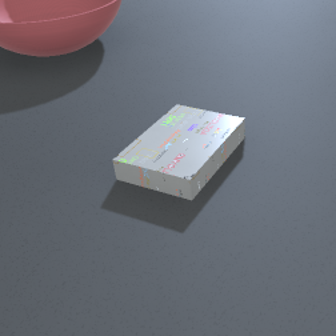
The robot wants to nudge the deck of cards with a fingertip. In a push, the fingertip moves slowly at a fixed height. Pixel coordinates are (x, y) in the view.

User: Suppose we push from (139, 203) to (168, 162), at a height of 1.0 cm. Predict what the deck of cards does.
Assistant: It slides along with almost no turn.

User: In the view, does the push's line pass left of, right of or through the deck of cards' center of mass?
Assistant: Through it
